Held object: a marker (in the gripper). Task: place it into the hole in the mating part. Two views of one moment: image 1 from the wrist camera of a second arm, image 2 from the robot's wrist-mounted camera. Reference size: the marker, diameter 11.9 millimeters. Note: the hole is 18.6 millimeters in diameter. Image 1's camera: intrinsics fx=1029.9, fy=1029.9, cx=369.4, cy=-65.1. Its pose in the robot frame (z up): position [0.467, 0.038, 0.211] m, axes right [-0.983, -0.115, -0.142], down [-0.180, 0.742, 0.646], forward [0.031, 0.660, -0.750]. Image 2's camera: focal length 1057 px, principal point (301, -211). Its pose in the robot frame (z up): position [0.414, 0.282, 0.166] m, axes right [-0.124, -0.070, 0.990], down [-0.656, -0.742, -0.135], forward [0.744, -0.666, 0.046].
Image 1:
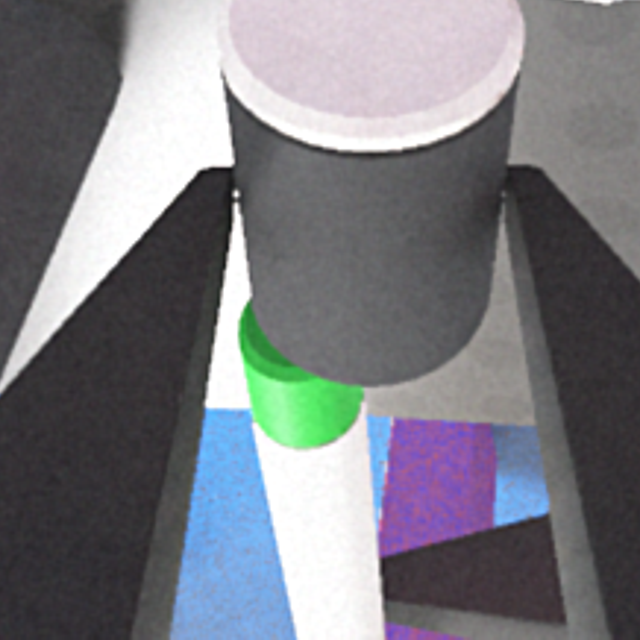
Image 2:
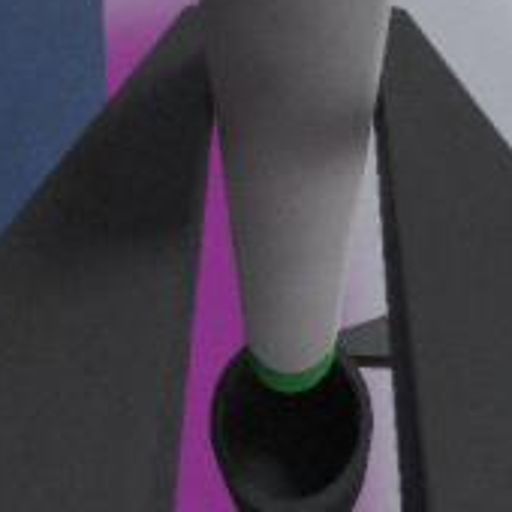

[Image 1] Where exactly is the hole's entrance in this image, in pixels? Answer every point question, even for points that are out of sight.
(369, 269)
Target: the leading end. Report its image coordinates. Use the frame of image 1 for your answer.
(296, 319)
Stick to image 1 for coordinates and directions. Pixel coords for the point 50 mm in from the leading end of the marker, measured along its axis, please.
(329, 548)
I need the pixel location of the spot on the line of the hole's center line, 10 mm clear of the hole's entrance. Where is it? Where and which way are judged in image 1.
(369, 329)
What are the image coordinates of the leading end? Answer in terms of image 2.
(290, 343)
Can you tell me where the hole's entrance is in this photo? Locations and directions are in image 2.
(291, 417)
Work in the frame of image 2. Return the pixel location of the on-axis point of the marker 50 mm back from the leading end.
(292, 229)
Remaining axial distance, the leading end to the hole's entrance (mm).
8.2 mm
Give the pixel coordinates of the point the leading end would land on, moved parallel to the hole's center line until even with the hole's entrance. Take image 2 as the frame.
(291, 359)
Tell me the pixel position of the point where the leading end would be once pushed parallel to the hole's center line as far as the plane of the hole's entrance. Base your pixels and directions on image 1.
(292, 270)
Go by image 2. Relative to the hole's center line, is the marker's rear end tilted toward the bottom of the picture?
yes
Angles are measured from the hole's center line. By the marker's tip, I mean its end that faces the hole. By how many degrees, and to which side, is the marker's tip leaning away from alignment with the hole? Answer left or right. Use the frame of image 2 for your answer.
2 degrees, left
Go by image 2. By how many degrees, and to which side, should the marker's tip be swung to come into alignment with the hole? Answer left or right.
2 degrees, right
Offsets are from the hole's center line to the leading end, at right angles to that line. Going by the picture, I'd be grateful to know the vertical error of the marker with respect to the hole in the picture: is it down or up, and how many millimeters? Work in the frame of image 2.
Up, 7.1 mm
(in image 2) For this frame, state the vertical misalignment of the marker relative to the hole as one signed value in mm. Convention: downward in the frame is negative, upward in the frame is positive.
+7.1 mm
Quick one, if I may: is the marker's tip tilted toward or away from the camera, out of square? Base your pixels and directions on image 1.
Away
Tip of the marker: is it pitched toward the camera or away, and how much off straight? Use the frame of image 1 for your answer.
Away, 2°
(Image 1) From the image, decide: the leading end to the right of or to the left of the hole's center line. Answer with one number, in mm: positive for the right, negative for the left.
-7.1
